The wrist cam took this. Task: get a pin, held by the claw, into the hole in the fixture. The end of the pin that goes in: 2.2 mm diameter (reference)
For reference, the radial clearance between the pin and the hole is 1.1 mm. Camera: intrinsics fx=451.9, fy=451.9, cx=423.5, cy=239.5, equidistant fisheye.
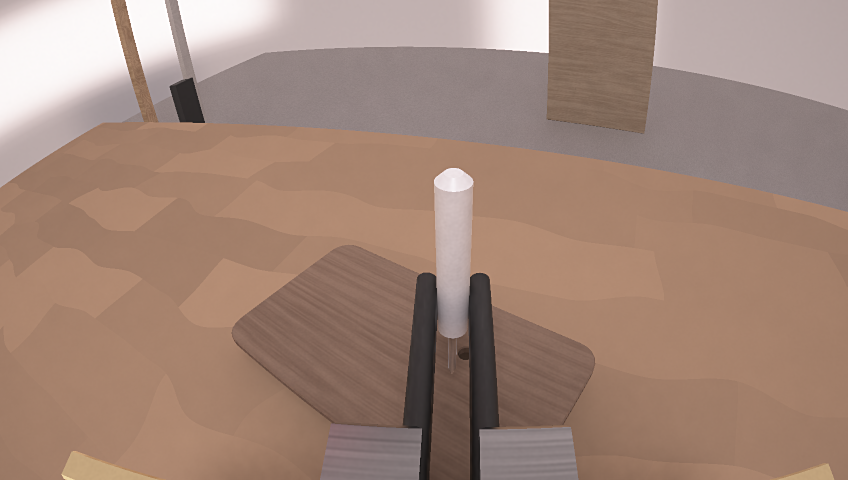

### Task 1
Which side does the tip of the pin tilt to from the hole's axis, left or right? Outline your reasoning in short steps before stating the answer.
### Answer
Tip at [452, 373]
50 mm back along its center line: [453, 217]
If it were straight, that would be at [441, 213]
The difference has a component of 11.7 px right
At about 5.29 px/mm, that's 11.7 / 5.29 = 2.2 mm
Its back end leans asin(2.2 / 50) = 3° that way, so its tip points left
=> Left
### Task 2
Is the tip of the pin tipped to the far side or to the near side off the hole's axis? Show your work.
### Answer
Tip at [452, 373]
50 mm back along its center line: [453, 217]
If it were straight, that would be at [441, 213]
The difference has a component of 4.4 px to the near side
At about 2.89 px/mm, that's 4.4 / 2.89 = 1.5 mm
Its back end leans asin(1.5 / 50) = 2° that way, so its tip points to the far side
=> Far side
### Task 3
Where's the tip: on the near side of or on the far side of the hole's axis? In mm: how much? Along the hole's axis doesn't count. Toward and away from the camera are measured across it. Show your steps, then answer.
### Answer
Tip at [452, 373], hole at [465, 353]
Gap along the axis ≈ 3.2 mm
Pushed straight in, it lands at [452, 380]
Its miss has a component of 26.9 px to the near side
Scale that way ≈ 2.84 px/mm
Offset = 26.9 / 2.84 = 9.5 mm
=> 9.5 mm to the near side
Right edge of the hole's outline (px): [473, 352]
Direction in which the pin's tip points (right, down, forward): [0.04, 0.79, 0.61]
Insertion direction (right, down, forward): [0.08, 0.80, 0.59]
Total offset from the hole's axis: 10.3 mm
